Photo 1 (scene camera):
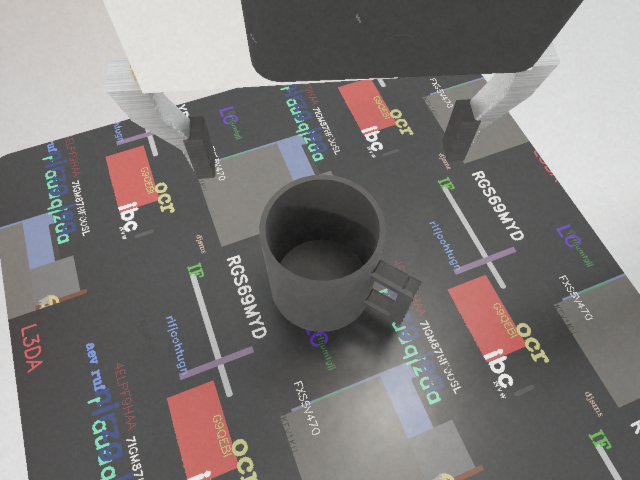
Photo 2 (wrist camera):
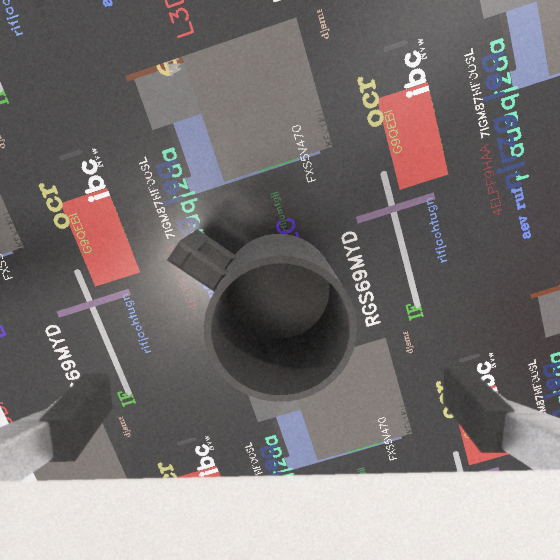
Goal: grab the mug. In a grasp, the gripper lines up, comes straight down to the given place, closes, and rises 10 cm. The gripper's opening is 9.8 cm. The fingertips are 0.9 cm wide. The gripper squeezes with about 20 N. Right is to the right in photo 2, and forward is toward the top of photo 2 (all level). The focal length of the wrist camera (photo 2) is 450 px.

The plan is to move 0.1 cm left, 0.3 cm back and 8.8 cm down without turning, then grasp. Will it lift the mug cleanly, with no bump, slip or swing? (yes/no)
yes

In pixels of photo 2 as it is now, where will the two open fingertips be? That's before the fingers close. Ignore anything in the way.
(173, 312) and (374, 309)

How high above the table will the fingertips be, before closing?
8.0 cm

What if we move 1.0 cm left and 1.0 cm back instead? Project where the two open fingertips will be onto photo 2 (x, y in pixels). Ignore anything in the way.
(80, 422) and (407, 415)

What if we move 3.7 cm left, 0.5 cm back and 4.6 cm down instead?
(60, 348) and (307, 344)

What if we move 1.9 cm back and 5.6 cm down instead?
(161, 371) and (391, 367)
